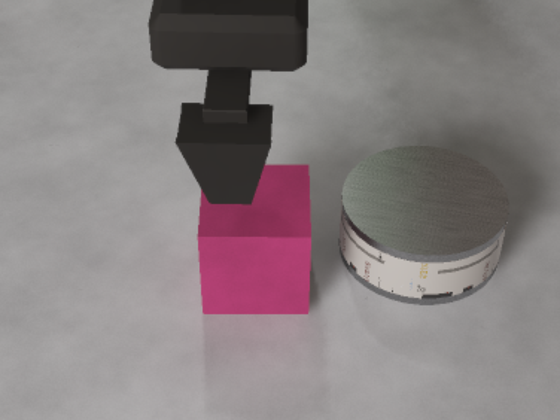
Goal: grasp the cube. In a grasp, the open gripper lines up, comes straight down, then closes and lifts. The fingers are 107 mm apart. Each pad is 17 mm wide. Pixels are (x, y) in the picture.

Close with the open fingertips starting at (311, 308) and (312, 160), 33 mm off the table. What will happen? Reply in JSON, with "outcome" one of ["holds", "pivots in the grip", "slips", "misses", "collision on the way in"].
{"outcome": "holds"}
